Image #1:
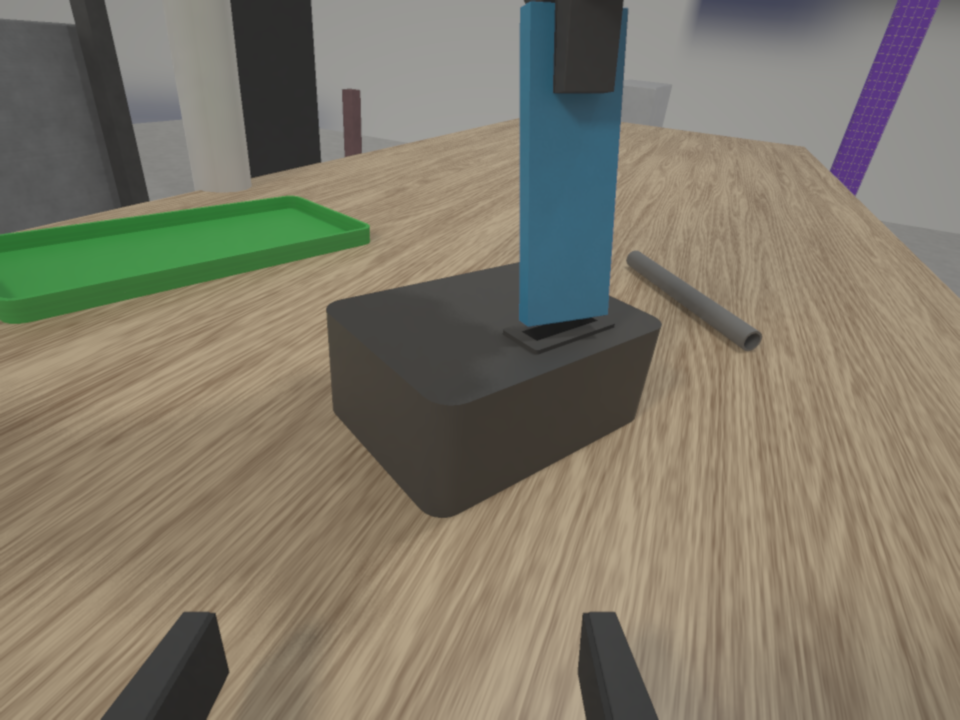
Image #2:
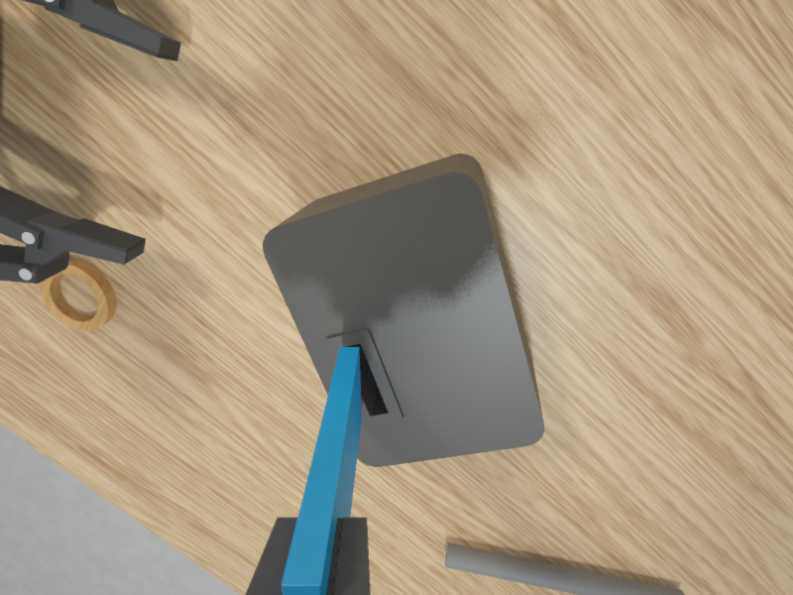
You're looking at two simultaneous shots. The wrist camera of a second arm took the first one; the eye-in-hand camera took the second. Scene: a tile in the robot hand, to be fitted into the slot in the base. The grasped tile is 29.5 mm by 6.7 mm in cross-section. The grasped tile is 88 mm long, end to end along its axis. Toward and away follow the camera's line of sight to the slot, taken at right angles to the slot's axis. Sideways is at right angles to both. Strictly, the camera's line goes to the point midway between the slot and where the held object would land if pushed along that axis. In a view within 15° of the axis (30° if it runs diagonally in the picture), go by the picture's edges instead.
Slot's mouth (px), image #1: (561, 325)
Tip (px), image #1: (563, 318)
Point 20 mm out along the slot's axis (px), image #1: (570, 271)
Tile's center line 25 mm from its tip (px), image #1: (566, 242)
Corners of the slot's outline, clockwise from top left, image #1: (521, 331), (582, 312), (598, 320), (536, 341)
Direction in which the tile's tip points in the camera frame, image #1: [0.02, 0.92, 0.38]
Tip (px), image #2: (351, 383)
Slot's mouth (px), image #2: (365, 381)
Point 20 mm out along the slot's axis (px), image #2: (351, 416)
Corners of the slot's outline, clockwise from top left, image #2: (340, 347), (360, 343), (388, 413), (369, 416)
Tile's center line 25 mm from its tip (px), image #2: (343, 427)
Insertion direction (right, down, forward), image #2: [0.17, -0.41, 0.90]
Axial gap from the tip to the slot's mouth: 5 mm
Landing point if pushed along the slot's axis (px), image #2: (354, 375)
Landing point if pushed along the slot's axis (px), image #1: (561, 331)

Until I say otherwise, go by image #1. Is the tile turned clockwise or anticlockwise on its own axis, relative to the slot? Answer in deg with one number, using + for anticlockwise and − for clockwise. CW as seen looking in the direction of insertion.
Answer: -19

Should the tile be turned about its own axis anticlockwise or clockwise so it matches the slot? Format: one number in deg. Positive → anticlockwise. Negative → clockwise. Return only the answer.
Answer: 19

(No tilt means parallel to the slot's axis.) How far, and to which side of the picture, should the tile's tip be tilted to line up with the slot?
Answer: 8° to the left

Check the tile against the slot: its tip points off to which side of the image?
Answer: Right

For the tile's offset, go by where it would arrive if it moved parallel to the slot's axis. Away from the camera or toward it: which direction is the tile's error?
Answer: Toward the camera.

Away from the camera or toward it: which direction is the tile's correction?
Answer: Away from the camera.

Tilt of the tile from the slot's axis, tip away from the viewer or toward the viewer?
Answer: Toward

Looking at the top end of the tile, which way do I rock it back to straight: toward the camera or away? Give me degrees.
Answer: Toward the camera, 7°

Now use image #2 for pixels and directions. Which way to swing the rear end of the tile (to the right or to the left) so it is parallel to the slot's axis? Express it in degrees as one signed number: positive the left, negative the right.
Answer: 8

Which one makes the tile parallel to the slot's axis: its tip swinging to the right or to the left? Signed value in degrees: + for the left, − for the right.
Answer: -8
